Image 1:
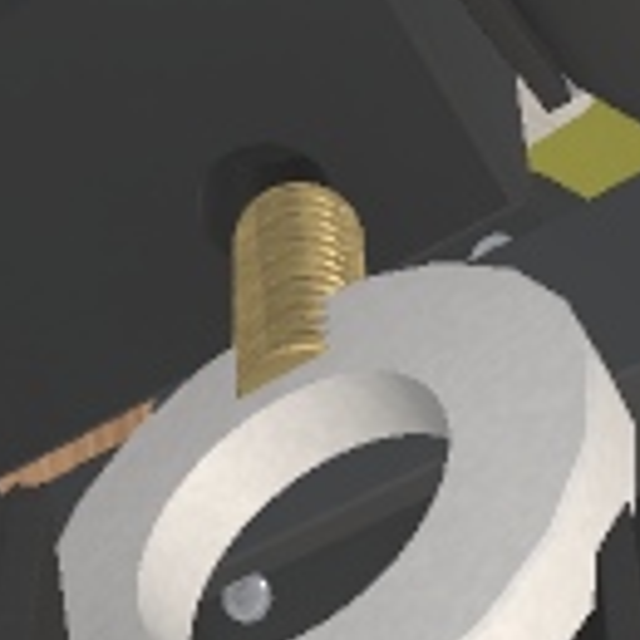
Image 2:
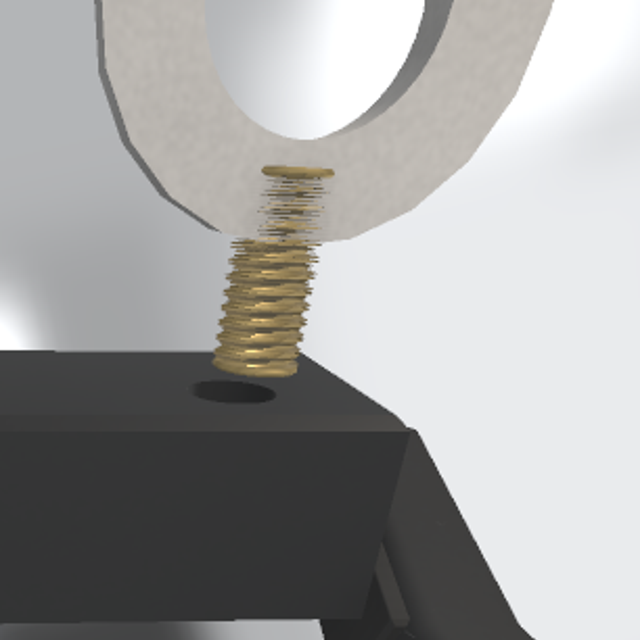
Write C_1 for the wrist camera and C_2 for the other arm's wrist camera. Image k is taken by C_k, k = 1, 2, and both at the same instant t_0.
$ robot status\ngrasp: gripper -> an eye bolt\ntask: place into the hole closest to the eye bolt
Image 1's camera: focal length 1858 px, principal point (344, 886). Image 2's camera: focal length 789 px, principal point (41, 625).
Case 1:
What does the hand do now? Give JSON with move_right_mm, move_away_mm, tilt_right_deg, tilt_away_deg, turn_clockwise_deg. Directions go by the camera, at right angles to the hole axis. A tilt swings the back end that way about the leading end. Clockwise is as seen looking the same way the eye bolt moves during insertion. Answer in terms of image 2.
{"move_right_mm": -1.7, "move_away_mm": 1.0, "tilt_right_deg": -2, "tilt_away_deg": -2, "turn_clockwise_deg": 0}
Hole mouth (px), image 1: (266, 207)
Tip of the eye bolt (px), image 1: (298, 239)
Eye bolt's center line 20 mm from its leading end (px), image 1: (308, 450)
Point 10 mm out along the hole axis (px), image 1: (265, 309)
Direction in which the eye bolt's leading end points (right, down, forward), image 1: [-0.04, -0.78, 0.62]
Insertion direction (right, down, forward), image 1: [-0.02, -0.81, 0.59]
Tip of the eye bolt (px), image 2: (253, 368)
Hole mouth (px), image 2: (231, 391)
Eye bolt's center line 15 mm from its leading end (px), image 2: (286, 183)
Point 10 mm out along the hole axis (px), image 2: (246, 278)
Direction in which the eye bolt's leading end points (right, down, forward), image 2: [-0.05, 0.87, 0.49]
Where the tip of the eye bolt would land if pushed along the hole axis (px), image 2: (249, 395)
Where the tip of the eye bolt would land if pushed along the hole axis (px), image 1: (298, 214)

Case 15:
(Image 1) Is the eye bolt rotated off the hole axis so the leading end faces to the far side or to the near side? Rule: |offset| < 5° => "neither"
neither

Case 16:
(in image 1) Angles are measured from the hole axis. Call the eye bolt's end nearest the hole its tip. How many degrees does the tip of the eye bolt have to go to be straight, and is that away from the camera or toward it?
2°, toward the camera
